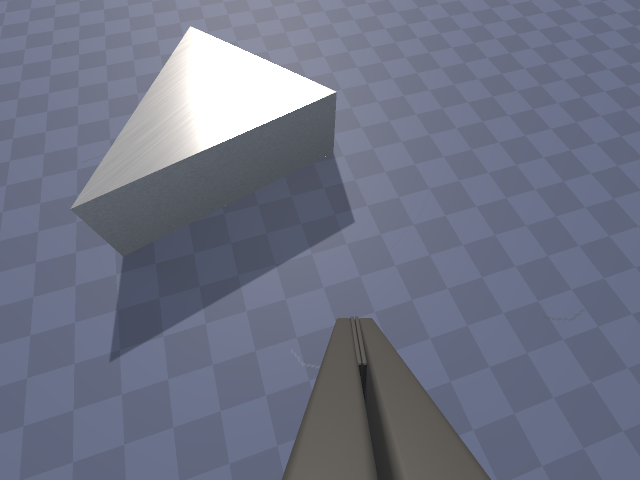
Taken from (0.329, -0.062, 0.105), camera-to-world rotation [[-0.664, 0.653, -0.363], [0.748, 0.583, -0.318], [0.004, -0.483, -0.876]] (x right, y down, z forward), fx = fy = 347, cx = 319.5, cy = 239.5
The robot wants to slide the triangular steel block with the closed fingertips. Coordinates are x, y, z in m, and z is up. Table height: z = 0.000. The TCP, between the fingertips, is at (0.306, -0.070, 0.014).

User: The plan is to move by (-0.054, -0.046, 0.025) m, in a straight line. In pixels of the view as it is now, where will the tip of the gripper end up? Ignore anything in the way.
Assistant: (356, 73)

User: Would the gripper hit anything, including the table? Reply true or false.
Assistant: false

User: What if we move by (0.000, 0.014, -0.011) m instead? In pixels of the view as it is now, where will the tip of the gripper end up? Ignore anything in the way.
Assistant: (390, 378)

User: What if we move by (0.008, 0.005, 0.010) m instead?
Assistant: (351, 363)

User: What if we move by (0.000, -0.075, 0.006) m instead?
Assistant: (170, 171)

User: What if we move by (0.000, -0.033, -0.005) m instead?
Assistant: (267, 265)

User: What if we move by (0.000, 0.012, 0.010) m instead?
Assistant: (397, 358)
